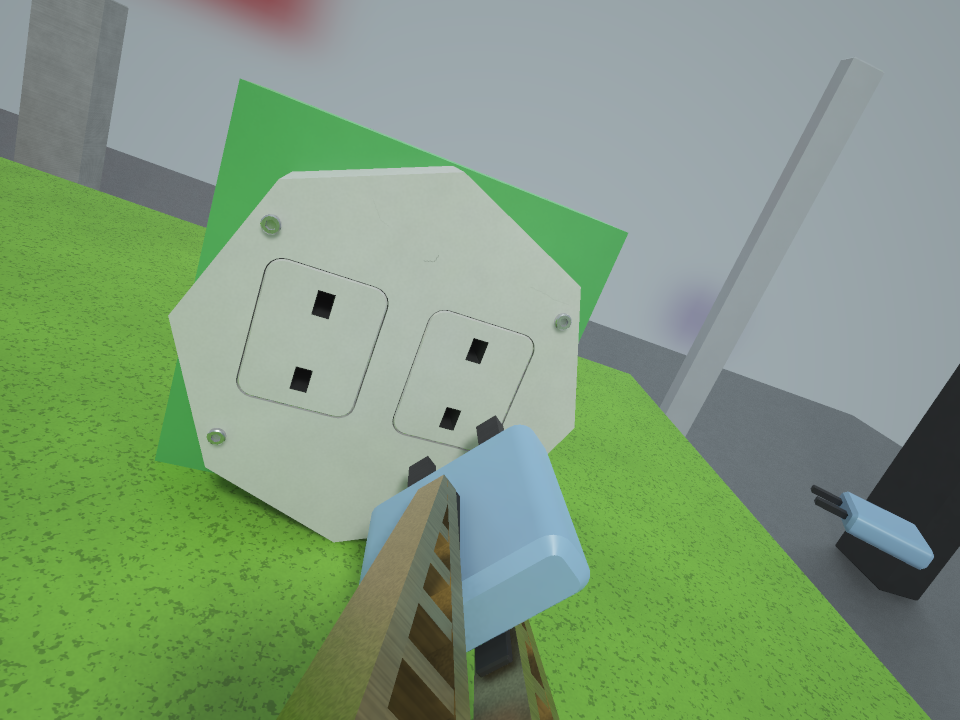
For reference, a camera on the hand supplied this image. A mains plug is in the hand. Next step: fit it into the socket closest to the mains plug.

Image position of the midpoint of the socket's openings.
(463, 385)
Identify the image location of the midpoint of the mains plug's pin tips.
(455, 445)
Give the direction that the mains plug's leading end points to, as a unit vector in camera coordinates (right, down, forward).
[-0.07, -0.35, 0.94]
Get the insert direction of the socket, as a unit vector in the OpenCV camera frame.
[-0.17, -0.38, 0.91]
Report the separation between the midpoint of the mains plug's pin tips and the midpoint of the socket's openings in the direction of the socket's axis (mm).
10 mm
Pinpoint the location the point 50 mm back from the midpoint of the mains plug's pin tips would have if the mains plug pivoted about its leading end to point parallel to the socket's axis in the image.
(488, 575)
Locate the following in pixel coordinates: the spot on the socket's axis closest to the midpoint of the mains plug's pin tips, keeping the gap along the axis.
(468, 401)
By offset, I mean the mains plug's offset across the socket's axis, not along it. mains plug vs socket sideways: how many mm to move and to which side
7 mm, right
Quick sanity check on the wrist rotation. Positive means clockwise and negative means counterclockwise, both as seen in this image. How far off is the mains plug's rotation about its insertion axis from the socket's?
37°
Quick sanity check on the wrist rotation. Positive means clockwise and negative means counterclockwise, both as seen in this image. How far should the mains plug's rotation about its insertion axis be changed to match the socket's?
-37°
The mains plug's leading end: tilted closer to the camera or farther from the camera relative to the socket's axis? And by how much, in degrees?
farther, 3 degrees
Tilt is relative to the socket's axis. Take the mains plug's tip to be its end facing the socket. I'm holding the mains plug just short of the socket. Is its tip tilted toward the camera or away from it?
Away from the camera.
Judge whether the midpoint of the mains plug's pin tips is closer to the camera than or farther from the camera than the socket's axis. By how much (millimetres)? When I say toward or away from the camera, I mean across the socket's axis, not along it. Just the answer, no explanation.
farther, 12 mm
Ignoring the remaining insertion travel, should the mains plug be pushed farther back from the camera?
No.
